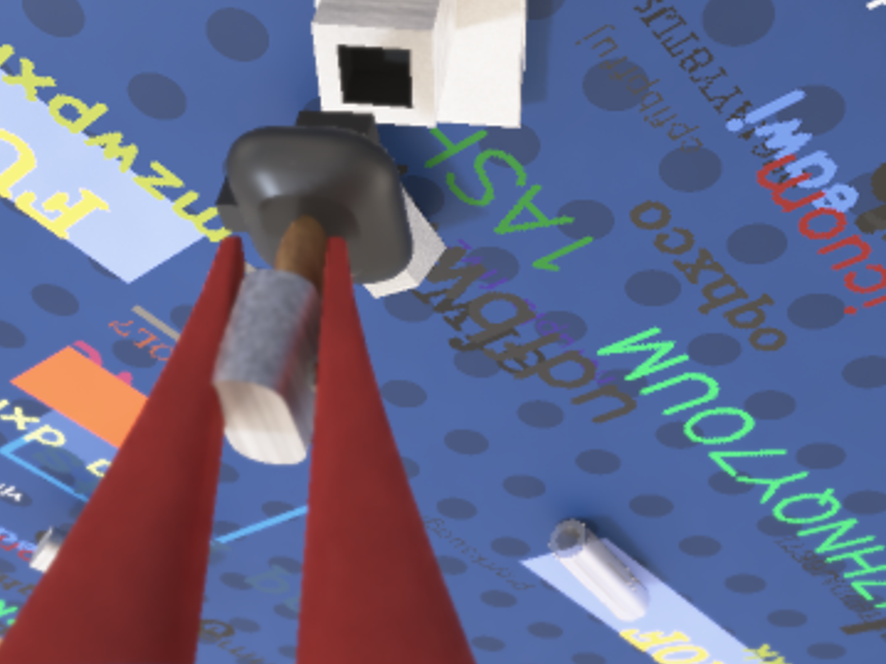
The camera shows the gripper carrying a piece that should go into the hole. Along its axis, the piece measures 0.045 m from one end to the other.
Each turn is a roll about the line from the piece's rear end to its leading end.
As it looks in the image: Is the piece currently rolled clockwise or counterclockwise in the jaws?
counterclockwise
